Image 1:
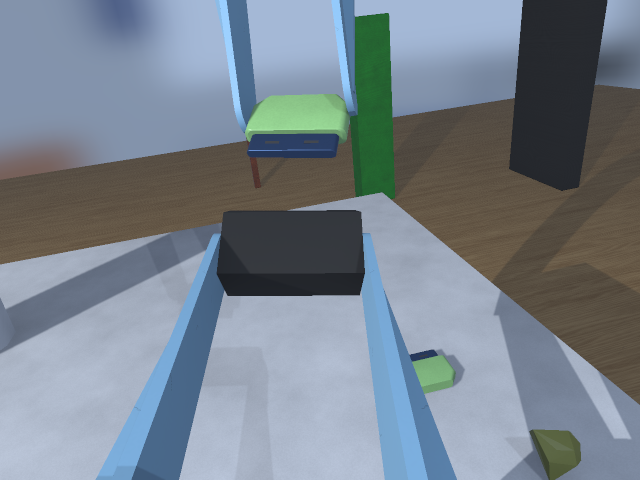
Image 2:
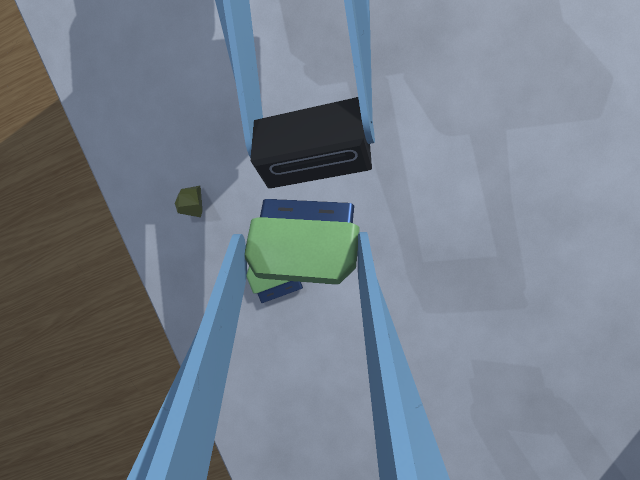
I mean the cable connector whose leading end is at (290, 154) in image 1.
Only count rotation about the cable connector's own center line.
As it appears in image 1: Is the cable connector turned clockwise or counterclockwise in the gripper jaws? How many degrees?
Clockwise, 6°
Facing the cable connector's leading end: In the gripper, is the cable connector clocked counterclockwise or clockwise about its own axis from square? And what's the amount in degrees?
Clockwise, 6°
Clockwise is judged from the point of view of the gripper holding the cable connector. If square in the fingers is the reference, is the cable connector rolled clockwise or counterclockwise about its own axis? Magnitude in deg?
Counterclockwise, 6°
